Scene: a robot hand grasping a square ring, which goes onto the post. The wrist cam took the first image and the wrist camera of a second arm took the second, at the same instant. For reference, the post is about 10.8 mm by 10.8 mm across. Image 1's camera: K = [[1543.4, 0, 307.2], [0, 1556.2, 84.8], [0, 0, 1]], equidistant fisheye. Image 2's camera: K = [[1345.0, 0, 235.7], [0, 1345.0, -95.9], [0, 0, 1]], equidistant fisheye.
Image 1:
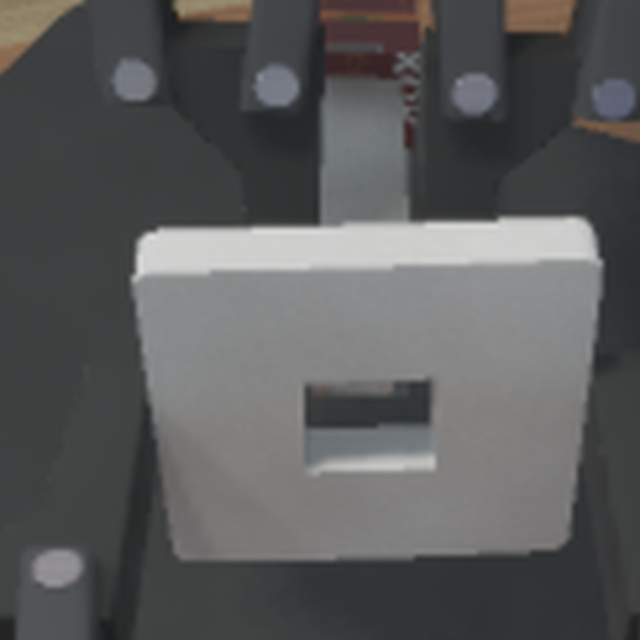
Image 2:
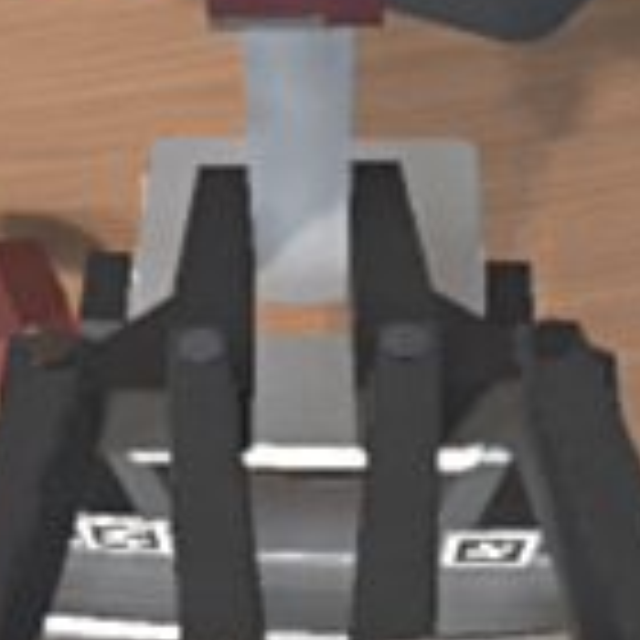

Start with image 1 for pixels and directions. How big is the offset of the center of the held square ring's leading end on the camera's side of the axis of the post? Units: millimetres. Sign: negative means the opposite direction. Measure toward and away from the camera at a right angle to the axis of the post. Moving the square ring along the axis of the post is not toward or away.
+0.3

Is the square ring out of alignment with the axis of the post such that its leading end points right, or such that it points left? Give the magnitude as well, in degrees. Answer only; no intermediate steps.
left, 1.4 deg

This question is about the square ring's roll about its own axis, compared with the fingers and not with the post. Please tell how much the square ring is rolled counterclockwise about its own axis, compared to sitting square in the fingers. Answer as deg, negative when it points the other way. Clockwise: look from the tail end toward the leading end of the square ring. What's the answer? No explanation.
-0.1

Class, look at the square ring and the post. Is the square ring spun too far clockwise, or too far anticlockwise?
anticlockwise

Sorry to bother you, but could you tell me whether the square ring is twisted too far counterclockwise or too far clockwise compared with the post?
Counterclockwise

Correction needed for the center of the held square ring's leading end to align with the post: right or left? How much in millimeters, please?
left, 0.6 mm

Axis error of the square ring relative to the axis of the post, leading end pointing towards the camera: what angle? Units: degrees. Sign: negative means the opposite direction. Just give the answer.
+4.7

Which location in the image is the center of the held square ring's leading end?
[368, 383]

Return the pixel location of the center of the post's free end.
[362, 370]

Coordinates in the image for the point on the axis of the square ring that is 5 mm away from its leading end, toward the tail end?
[369, 418]

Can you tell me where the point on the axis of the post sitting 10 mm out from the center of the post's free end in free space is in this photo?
[363, 433]

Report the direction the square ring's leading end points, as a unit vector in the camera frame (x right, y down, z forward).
[0.00, -0.58, 0.82]

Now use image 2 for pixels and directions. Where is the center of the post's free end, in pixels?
[301, 272]

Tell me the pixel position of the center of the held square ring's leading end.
[306, 284]

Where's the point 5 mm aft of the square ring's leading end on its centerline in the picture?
[307, 300]

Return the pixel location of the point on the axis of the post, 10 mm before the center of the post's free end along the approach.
[302, 310]

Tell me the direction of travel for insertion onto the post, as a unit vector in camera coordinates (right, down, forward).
[-0.05, -0.73, -0.68]

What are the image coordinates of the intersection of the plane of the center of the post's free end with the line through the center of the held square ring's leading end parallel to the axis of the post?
[305, 274]

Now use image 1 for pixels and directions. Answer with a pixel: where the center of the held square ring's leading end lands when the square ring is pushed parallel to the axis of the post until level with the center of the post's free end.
[368, 368]
